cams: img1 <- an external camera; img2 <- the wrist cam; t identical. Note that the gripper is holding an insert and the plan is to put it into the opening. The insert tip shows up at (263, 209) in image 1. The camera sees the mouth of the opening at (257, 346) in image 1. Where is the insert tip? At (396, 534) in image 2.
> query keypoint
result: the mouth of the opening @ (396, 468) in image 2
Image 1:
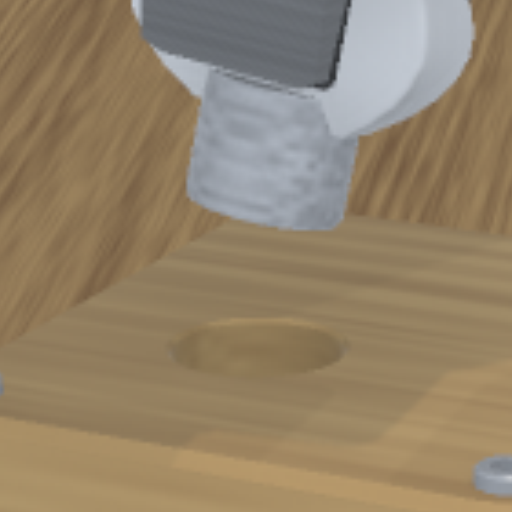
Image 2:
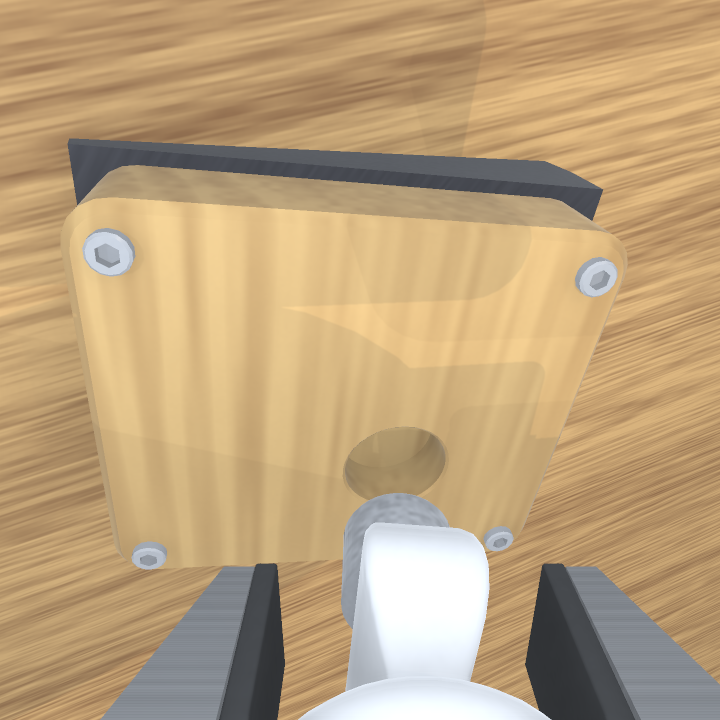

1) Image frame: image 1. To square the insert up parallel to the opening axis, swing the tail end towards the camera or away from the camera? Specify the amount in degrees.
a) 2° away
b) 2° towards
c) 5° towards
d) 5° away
c

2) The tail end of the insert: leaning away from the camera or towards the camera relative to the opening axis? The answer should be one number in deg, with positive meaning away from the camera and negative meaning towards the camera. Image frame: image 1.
5

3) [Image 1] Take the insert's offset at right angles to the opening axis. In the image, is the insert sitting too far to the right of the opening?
Yes

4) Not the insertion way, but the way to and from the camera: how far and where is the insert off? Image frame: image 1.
2.4 mm too far from the camera
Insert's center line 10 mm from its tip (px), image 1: (284, 99)
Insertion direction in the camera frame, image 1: [-0.01, 0.89, 0.45]
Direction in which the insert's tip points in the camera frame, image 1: [-0.21, 0.91, 0.36]
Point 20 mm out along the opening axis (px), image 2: (429, 581)
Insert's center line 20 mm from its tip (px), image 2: (408, 669)
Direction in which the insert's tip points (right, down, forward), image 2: [0.00, -0.40, 0.92]
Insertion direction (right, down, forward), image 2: [-0.15, -0.54, 0.83]
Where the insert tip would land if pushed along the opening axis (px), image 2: (380, 470)
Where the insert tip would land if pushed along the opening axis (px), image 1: (266, 337)
